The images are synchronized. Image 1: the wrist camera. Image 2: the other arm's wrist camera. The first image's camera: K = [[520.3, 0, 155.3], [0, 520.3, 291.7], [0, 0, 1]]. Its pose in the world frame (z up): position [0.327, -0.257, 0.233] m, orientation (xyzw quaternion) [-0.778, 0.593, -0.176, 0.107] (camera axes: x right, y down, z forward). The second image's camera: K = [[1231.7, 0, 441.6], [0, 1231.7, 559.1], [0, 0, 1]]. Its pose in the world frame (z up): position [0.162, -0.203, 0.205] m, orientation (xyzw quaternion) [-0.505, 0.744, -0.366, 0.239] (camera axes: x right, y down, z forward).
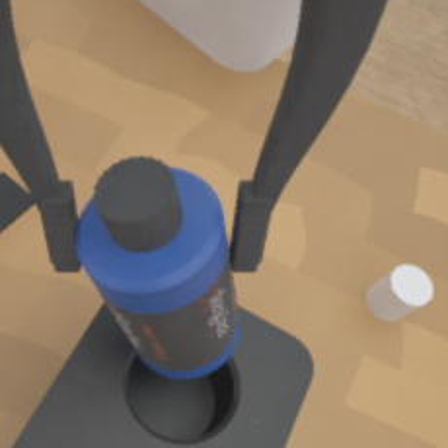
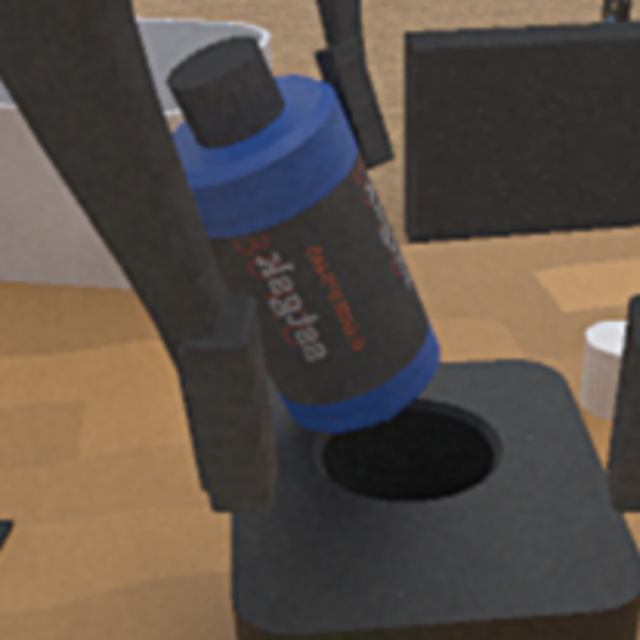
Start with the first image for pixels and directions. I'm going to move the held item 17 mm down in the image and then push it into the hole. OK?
Not yet. Tilt the held item's upper end 20° right and 6° down in the image, pivoting on its lower end. Then make that move, and slide it straight in.

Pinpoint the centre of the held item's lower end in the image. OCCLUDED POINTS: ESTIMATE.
[186, 329]

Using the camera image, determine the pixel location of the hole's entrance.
[182, 382]

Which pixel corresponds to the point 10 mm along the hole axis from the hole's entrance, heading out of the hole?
[188, 376]

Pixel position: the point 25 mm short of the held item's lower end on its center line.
[173, 296]

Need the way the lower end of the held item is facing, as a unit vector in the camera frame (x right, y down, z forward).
[0.20, 0.46, 0.86]

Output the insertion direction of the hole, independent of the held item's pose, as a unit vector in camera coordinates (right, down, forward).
[-0.15, 0.38, 0.91]

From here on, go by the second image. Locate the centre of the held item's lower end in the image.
[366, 382]

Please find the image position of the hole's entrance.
[408, 447]

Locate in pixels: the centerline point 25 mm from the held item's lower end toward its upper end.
[321, 290]

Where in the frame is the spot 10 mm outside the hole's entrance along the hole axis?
[408, 407]

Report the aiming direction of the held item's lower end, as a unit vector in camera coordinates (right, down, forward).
[0.33, 0.66, 0.67]

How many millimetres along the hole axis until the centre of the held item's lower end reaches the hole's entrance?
8 mm

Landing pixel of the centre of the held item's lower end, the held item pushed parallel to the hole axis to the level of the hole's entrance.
[366, 414]

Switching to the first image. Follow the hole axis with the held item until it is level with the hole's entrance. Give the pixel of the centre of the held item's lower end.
[181, 336]

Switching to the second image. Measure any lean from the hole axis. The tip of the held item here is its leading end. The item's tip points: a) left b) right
b

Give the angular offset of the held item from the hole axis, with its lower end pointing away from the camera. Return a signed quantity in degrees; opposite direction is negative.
6
